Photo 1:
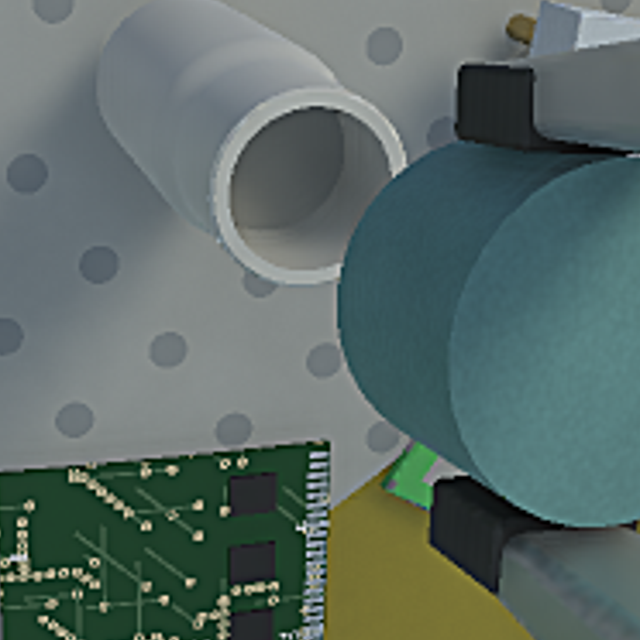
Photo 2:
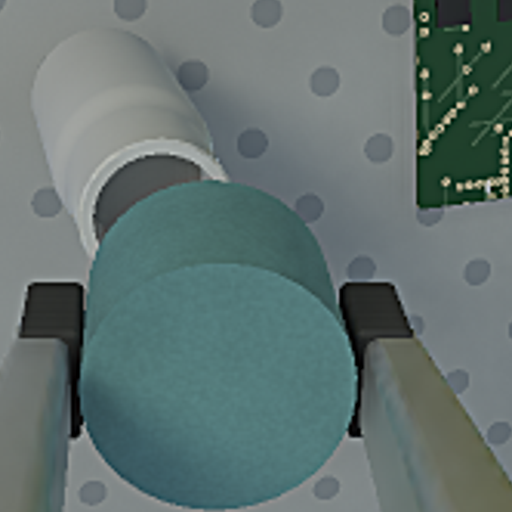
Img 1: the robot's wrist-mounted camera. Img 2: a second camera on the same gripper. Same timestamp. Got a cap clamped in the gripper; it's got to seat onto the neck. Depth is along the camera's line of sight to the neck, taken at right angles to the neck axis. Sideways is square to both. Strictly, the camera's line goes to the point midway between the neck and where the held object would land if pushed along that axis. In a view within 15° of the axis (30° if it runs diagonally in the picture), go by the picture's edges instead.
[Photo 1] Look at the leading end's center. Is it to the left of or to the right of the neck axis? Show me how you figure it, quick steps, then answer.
Leading end at (486, 294), neck at (311, 189)
Gap along the axis ≈ 40.5 mm
Pushed straight on, it lands at (350, 188)
Its miss has a component of 38.6 px right
Scale that way ≈ 7.91 px/mm
Offset = 38.6 / 7.91 = 4.9 mm
=> Right
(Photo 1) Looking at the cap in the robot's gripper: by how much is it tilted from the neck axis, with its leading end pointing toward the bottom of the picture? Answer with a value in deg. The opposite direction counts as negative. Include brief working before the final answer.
Leading end at (486, 294)
20 mm back along its center line: (585, 332)
If it were straight, that would be at (580, 367)
The difference has a component of 33.8 px toward the top of the picture
At about 10.78 px/mm, that's 33.8 / 10.78 = 3.1 mm
Its tail end leans asin(3.1 / 20) = 9° that way, so its leading end points toward the bottom of the picture
=> +9
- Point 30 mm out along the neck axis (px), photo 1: (401, 265)
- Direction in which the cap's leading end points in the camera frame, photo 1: [-0.25, 0.03, 0.97]
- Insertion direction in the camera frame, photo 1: [-0.24, -0.12, 0.96]
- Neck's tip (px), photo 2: (158, 216)
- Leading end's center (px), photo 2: (208, 294)
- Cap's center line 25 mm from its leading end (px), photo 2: (218, 386)
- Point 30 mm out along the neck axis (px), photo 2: (194, 295)
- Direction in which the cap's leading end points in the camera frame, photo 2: [0.00, -0.42, 0.91]
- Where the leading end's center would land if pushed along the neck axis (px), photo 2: (156, 187)
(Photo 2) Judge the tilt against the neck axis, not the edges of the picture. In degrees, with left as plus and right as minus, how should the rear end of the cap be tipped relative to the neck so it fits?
-8°
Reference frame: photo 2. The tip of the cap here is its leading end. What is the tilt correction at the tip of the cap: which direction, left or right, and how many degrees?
Left, 8°
